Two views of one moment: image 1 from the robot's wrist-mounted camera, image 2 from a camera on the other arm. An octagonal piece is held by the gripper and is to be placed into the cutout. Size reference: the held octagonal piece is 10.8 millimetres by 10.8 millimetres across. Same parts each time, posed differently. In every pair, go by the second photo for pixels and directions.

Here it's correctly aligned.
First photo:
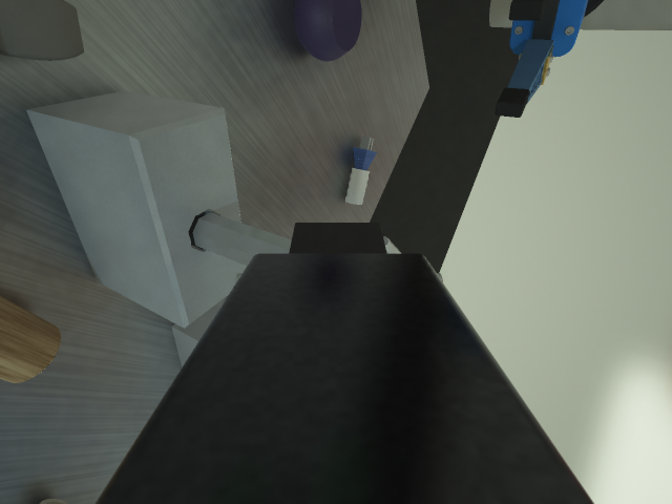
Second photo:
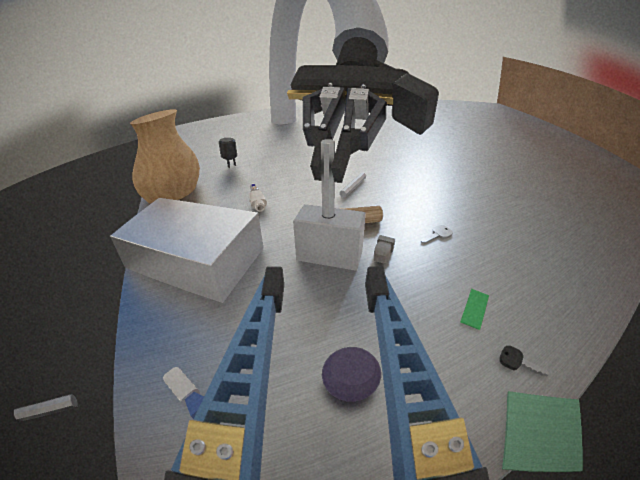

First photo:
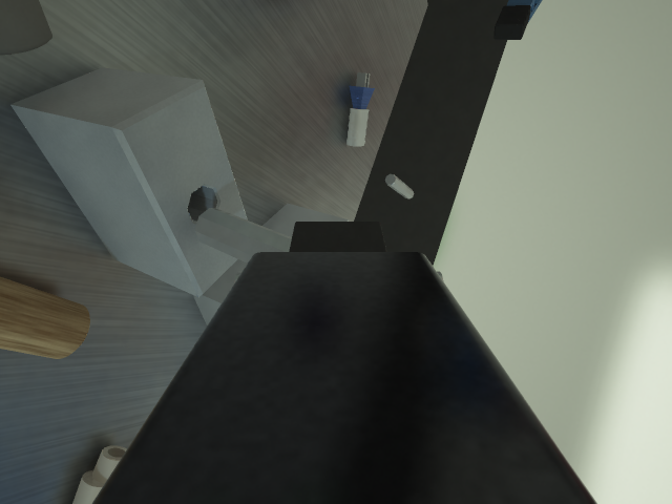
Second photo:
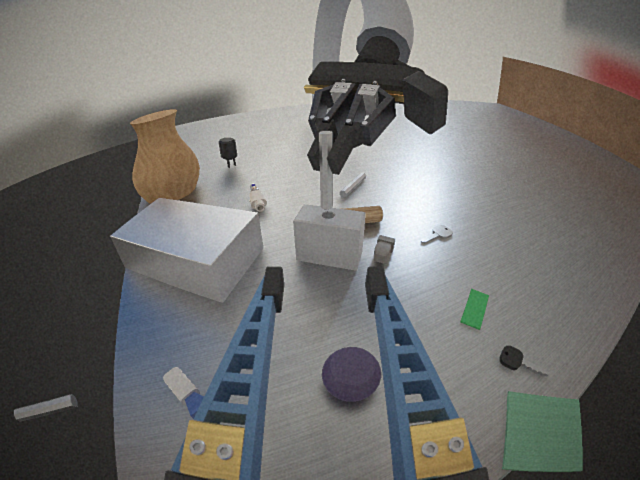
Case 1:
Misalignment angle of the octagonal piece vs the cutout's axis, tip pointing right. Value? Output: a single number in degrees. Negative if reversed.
0

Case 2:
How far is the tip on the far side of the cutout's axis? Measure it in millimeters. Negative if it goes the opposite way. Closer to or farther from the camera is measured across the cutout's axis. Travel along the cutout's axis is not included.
5.3

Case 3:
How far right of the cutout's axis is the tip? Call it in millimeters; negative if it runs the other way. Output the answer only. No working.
-1.4

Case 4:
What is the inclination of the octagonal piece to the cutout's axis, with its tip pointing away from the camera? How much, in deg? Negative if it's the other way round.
-3

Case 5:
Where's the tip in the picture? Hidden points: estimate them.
(326, 207)

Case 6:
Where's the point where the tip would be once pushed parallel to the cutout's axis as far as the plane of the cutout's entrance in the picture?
(326, 211)

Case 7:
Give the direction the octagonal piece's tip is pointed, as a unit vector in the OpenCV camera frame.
[0.02, 0.84, 0.54]
